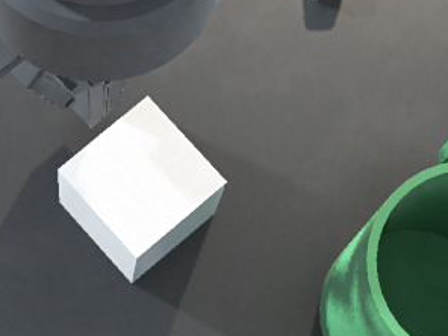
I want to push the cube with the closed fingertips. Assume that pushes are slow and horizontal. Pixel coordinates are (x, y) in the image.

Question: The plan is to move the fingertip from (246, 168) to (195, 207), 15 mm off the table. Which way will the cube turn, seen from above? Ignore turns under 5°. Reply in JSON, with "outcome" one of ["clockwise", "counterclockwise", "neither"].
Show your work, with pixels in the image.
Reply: In the image, it goes mostly left.
The center of mass is at (139, 192). Projected to the push's height, it's at (138, 198).
The push's line passes below the center of mass.
Pushing left, below the center of mass, turns it clockwise.
Answer: {"outcome": "clockwise"}
